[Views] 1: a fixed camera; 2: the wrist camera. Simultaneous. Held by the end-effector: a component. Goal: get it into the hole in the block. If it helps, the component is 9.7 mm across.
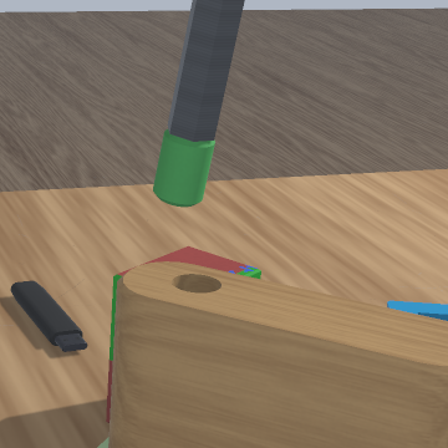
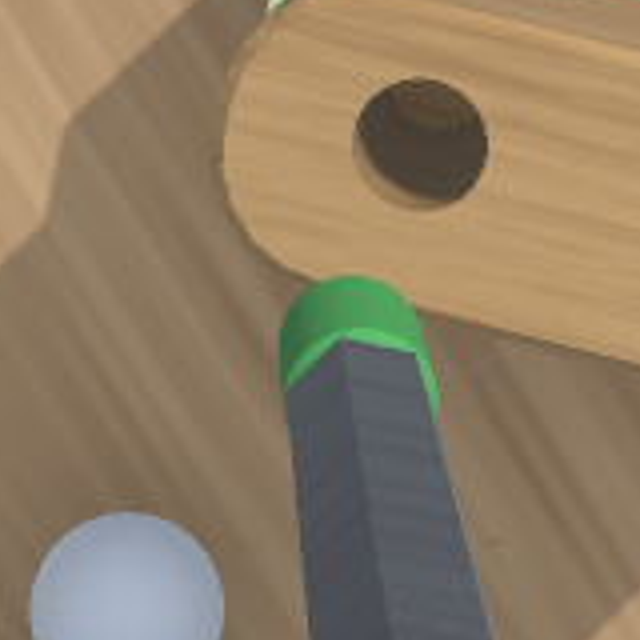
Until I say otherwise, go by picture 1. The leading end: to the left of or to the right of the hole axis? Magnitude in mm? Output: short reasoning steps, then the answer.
Leading end at (176,198), hole at (196,283)
Gap along the axis ≈ 20.6 mm
Pushed straight in, it lands at (169,298)
Its miss has a component of 25.4 px to the left
Scale that way ≈ 5.05 px/mm
Offset = 25.4 / 5.05 = 5.0 mm
Final answer: 5.0 mm left
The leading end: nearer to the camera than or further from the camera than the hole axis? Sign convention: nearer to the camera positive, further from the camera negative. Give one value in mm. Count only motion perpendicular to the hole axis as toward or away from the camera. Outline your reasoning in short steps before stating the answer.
Leading end at (176,198), hole at (196,283)
Gap along the axis ≈ 20.6 mm
Pushed straight in, it lands at (169,298)
Its miss has a component of 17.1 px nearer to the camera
Scale that way ≈ 1.91 px/mm
Offset = 17.1 / 1.91 = 9.0 mm
Final answer: 9.0
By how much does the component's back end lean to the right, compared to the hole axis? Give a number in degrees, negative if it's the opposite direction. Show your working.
Leading end at (176,198)
30 mm back along its center line: (208,47)
If it were straight, that would be at (187,41)
The difference has a component of 21.3 px to the right
At about 5.56 px/mm, that's 21.3 / 5.56 = 3.8 mm
Its back end leans asin(3.8 / 30) = 7° that way, so its leading end points to the left
Final answer: 7
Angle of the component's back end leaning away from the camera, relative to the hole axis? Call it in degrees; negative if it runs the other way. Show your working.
If it were straight, the component would be seen about 72° from end-on
It's seen about 67° from end-on
Its back end leans 72 - 67 = 5° nearer to the camera, so its leading end points further from the camera
Final answer: -5
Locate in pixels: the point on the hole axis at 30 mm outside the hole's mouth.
(207,139)
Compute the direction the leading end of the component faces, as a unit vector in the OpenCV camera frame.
[-0.16, 0.89, 0.42]
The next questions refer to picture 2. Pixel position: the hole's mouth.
(419,145)
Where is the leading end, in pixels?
(349,340)
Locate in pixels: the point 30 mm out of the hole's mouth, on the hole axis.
(393,229)
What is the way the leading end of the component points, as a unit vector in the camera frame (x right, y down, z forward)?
[-0.03, -0.23, 0.97]
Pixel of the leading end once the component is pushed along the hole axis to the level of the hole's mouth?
(371,271)
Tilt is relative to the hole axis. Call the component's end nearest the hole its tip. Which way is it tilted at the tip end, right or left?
left
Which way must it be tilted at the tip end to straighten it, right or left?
right
